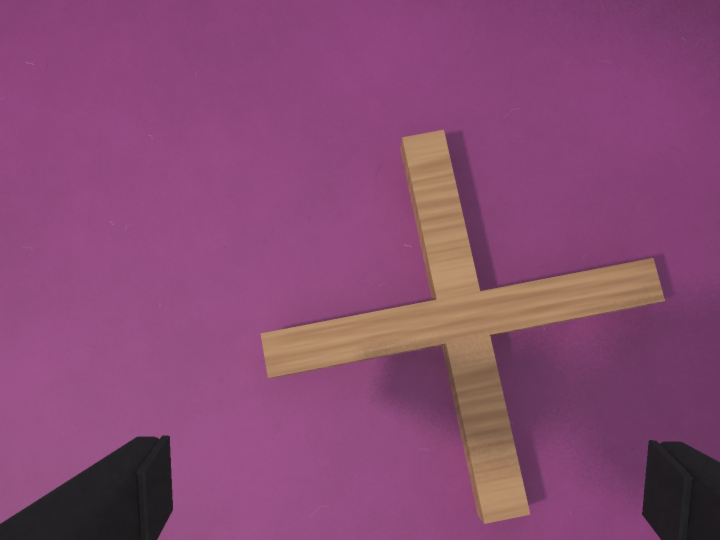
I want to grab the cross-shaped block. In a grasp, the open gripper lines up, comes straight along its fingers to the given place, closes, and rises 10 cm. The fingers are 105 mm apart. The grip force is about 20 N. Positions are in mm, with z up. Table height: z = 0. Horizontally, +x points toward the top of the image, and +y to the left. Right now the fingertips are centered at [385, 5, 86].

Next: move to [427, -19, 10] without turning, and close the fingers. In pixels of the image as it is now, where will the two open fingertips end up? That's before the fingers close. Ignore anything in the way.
[310, 317] and [616, 319]

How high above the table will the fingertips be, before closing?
10 mm

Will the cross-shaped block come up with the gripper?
No.
